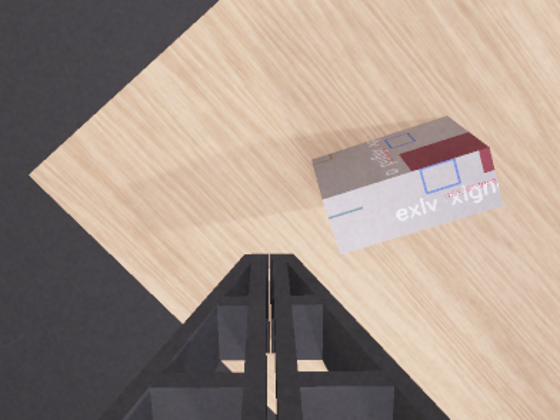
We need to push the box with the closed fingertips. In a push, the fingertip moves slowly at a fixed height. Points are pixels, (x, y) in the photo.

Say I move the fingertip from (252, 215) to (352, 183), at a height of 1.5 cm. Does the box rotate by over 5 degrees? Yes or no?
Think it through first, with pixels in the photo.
In the photo, it goes mostly right.
The center of mass is at (397, 180). Projected to the push's height, it's at (391, 171).
The push's line passes through the center of mass.
Pushing right, through the center of mass, slides it with almost no turn.
Answer: No
